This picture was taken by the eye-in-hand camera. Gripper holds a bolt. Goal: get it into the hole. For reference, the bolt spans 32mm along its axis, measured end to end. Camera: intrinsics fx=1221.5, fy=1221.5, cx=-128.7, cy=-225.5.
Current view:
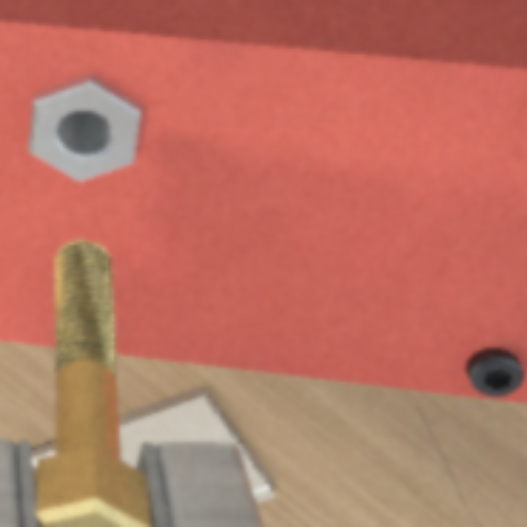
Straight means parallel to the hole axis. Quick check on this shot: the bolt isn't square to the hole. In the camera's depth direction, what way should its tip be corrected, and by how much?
Away from the camera, 2°
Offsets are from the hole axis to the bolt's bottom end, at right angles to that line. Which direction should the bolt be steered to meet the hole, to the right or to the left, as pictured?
It should be steered to the right.
